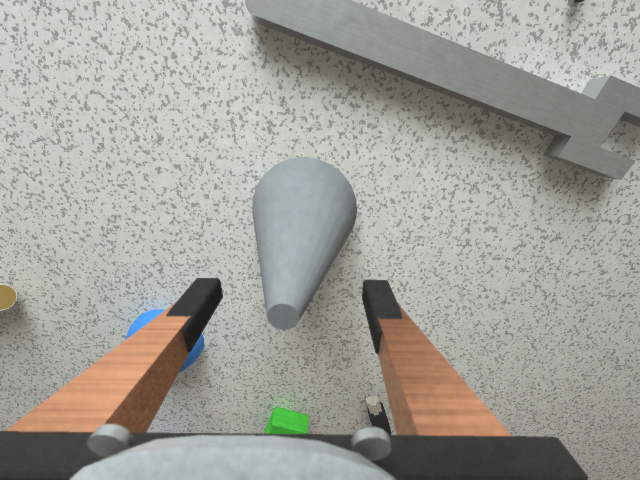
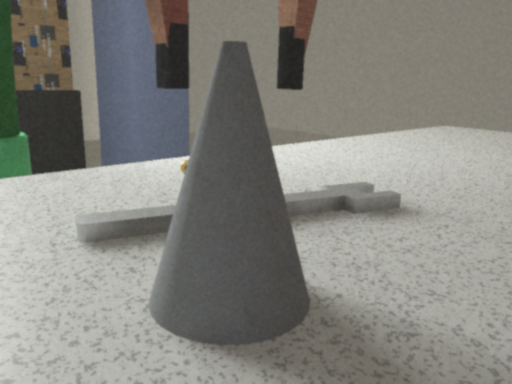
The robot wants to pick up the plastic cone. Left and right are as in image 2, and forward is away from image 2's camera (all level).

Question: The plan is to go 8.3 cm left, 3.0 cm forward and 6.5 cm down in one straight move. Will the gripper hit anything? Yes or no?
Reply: No
